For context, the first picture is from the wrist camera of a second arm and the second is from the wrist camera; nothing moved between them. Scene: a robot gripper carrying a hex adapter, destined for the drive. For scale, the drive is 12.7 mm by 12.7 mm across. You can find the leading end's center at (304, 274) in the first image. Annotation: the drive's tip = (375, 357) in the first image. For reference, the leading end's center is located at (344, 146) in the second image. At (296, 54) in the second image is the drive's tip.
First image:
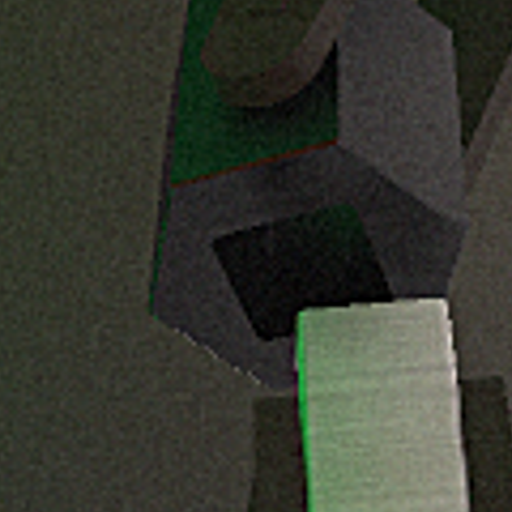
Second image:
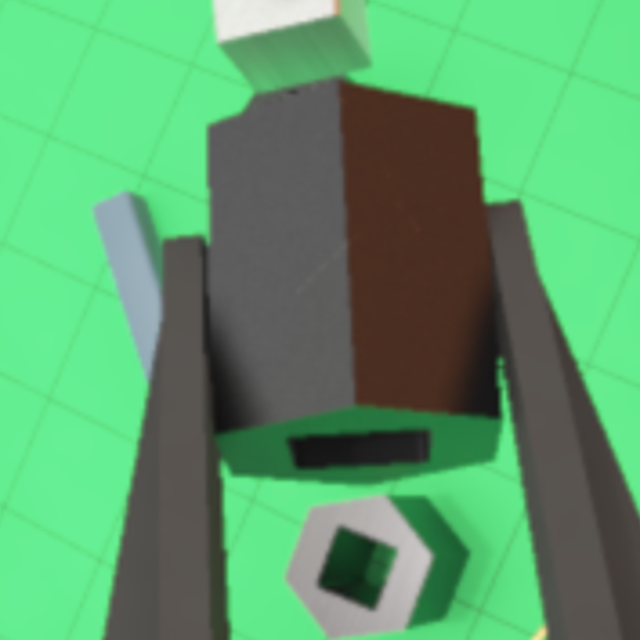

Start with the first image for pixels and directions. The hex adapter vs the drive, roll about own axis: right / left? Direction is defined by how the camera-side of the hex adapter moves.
Left
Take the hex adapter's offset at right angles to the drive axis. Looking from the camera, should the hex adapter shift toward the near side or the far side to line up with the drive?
Far side
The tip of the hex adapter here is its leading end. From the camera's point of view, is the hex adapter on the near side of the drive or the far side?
The near side.
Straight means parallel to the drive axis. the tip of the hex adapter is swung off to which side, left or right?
left
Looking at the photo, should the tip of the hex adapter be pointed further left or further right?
It should be pointed further right.
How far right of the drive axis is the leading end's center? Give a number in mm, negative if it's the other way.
-6
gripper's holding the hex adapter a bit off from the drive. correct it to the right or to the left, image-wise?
to the right
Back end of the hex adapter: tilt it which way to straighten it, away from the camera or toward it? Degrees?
Toward the camera, 2°
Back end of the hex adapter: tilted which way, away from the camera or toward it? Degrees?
Away from the camera, 2°
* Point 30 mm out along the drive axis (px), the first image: (354, 134)
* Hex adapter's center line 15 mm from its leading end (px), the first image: (306, 168)
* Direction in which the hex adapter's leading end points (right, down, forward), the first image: [0.01, 0.75, -0.66]
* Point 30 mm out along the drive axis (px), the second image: (325, 345)
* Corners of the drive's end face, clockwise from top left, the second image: (213, 42), (340, 13), (375, 67), (256, 93)
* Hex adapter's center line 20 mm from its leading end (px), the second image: (354, 337)
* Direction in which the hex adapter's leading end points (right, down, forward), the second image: [-0.05, -0.93, 0.35]
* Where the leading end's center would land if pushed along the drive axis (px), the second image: (336, 71)
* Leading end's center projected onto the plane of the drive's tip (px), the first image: (308, 342)
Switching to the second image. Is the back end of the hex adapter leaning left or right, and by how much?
Left, 3°
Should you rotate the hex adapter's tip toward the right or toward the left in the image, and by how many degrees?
Toward the left, 3°
